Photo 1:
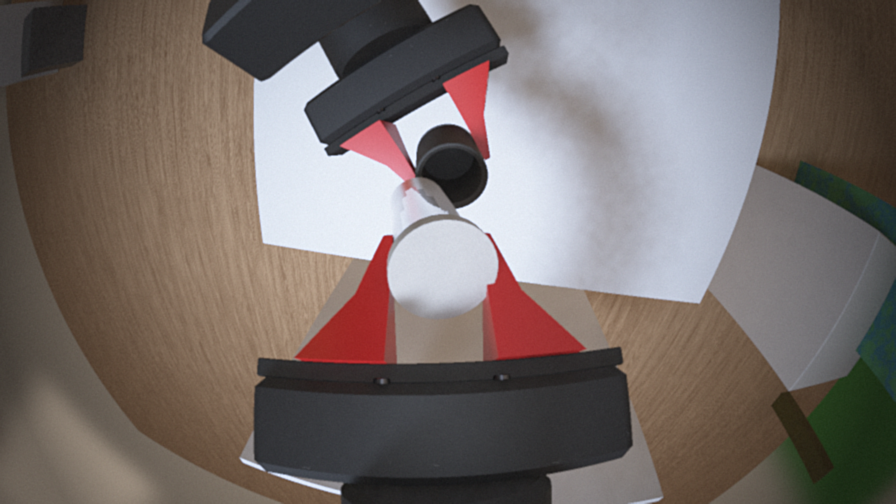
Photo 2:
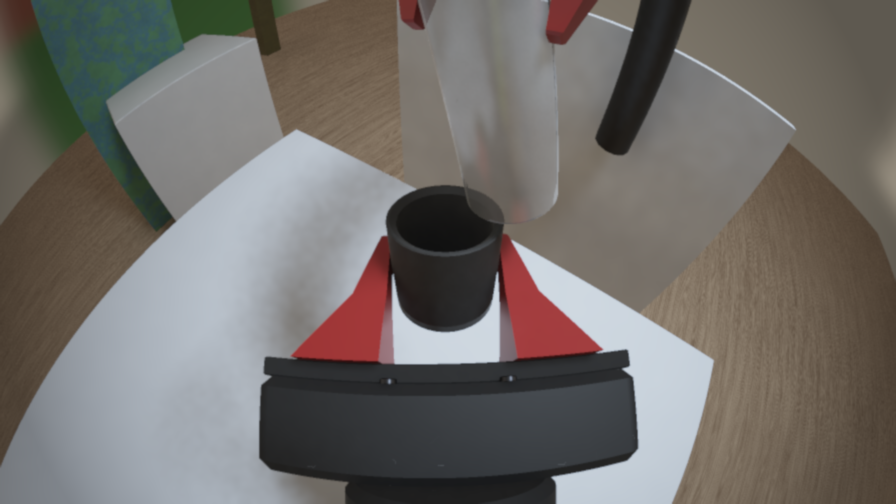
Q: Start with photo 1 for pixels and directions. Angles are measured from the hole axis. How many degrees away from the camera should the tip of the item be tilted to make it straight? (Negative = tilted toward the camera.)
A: -12°
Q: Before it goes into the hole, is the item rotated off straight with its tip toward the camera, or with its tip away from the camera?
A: It's rotated with its tip away from the camera.
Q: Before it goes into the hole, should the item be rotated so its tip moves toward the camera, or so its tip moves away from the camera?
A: It should be rotated so its tip moves toward the camera.
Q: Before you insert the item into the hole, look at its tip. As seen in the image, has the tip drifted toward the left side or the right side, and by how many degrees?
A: The left side, 8 degrees
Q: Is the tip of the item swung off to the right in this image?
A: No.
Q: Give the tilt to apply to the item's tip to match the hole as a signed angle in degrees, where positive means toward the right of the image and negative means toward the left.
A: +8°
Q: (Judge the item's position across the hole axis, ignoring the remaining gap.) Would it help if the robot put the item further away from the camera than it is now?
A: No
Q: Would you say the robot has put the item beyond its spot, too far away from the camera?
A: Yes
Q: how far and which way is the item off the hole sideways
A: 18.6 mm left
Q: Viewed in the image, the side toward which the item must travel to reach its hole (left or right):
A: Right
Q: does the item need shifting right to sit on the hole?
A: yes
